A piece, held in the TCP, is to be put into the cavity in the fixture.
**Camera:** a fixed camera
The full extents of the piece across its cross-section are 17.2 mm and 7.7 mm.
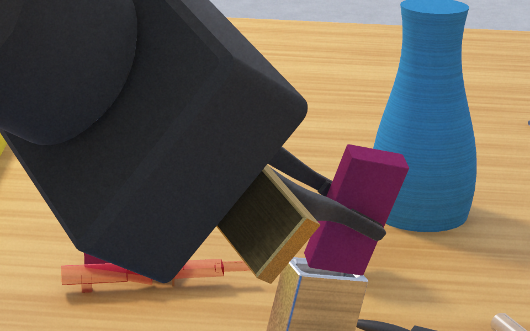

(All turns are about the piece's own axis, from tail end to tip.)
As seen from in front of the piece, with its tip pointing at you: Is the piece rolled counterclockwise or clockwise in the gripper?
Counterclockwise
